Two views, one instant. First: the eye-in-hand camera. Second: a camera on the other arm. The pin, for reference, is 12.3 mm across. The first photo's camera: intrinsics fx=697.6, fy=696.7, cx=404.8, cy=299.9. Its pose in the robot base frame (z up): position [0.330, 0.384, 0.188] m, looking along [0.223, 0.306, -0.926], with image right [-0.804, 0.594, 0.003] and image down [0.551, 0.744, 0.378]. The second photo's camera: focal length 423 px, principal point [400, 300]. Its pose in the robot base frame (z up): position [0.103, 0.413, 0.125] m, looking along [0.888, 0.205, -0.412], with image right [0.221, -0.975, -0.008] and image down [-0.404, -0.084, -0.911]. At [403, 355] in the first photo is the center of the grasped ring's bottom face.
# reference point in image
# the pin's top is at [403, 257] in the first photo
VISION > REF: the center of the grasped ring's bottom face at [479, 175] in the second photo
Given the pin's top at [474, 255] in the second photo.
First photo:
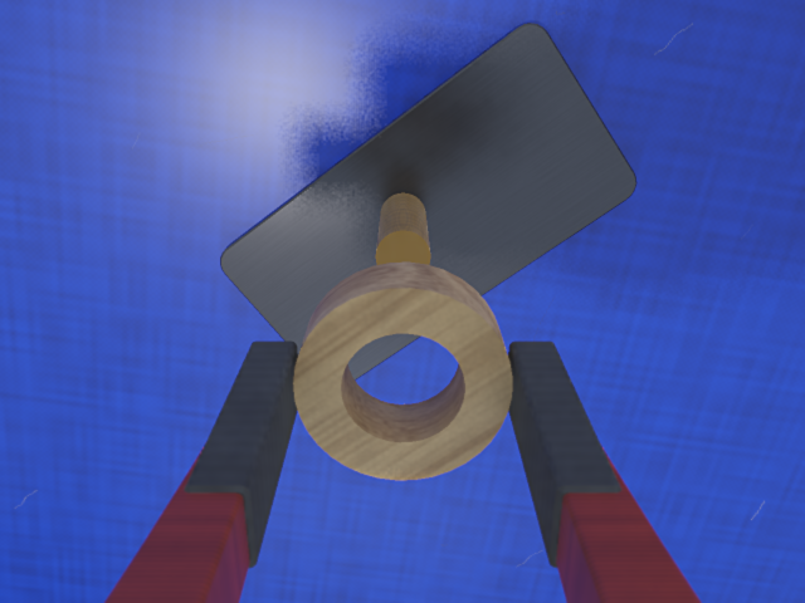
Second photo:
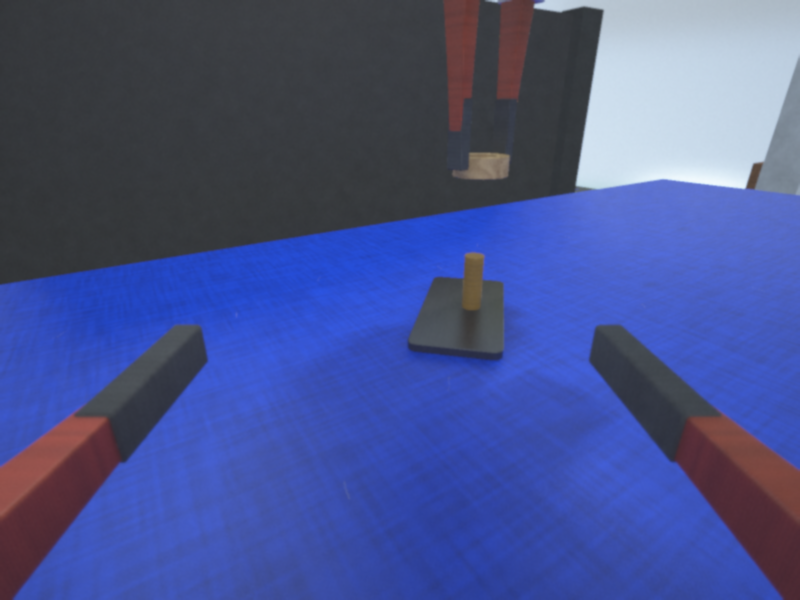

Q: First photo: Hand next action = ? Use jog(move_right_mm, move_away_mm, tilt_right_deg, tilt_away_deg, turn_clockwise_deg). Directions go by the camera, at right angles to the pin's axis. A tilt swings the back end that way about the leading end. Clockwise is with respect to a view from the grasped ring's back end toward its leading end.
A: jog(0.0, 0.0, 0, 0, 0)
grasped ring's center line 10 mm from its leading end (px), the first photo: [403, 386]
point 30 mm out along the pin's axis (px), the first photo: [403, 309]
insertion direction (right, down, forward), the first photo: [0.00, -0.38, 0.93]
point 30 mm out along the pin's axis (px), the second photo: [477, 207]
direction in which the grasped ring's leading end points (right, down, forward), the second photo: [0.01, 0.91, 0.41]
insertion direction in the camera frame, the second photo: [0.01, 0.91, 0.41]
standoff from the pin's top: 49 mm
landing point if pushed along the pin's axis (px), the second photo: [474, 255]
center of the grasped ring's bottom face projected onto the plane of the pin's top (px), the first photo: [403, 257]
